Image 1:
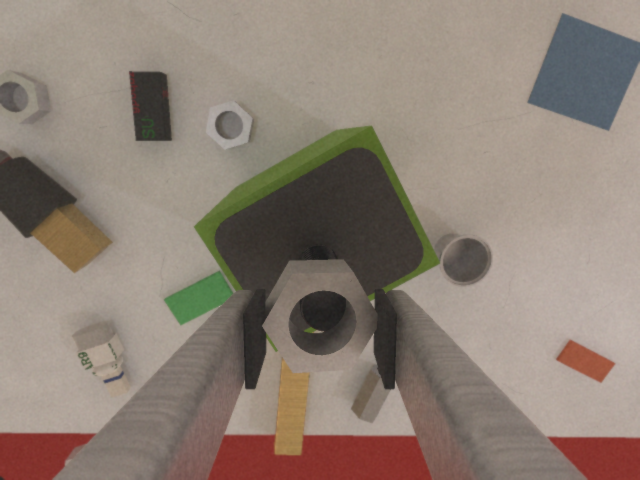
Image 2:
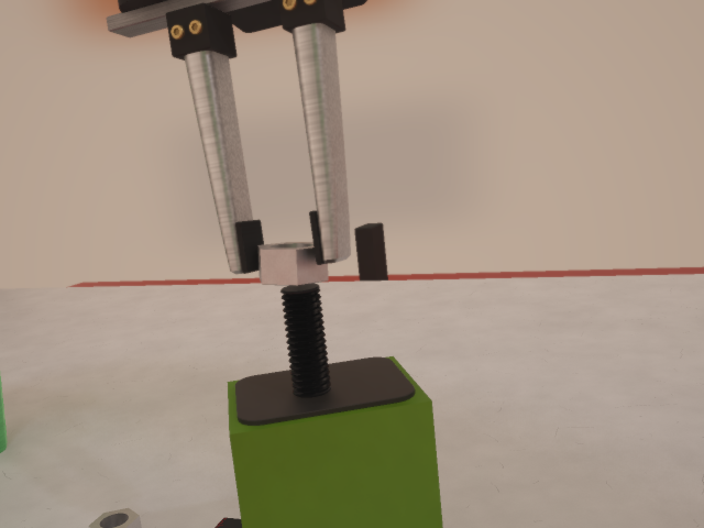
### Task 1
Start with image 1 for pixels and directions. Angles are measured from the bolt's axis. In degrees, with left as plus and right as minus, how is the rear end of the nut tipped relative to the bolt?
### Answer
-4°
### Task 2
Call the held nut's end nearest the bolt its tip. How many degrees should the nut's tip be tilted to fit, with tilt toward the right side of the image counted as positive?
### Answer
4°
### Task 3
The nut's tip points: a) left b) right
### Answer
a
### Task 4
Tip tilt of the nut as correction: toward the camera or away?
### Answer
As correction, the tip should be tilted 3° toward the camera.
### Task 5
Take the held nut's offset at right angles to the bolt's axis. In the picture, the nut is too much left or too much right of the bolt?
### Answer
Too much left
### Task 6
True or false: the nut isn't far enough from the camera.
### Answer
True
